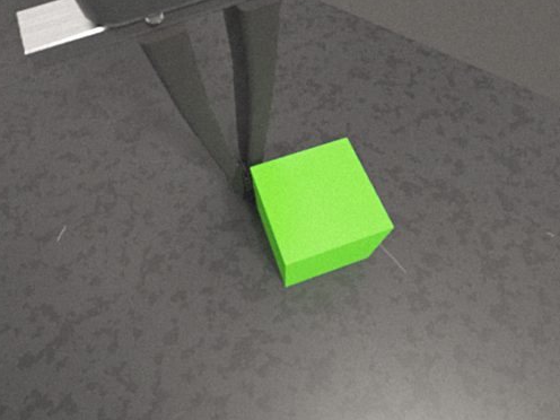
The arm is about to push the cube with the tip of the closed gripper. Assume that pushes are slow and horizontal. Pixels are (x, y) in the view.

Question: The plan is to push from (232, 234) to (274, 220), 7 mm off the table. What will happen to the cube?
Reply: It slides, and turns clockwise by about 10° (seen from above).
